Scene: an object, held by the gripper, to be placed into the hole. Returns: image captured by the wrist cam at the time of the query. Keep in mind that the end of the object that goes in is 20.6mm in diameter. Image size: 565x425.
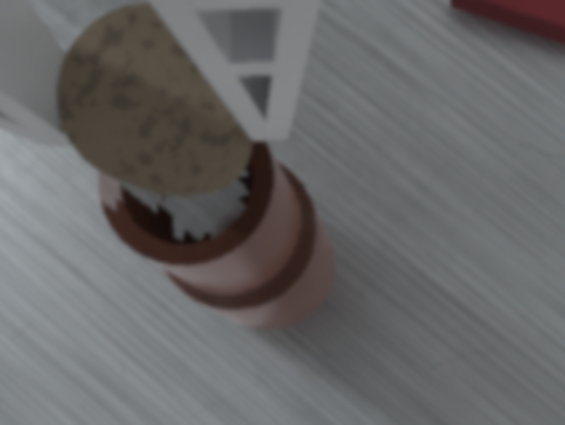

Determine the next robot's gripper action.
Tilt the object's top 3° left and 6° toward the top of the picture, pivoting on its leading end. Shift the object 3.4 mm left and 4.3 mm toward the bottom of the picture. Then push it straight in.
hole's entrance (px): [186, 178]
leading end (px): [200, 143]
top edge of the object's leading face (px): [201, 92]
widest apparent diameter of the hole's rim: 135 px
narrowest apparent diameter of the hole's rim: 128 px
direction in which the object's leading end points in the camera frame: [-0.05, 0.06, 1.00]
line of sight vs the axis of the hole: 18°
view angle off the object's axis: 13°
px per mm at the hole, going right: 6.2
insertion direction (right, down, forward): [0.00, 0.17, 0.99]
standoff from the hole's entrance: 5.9 mm
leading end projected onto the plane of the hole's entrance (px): [208, 152]
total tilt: 7°
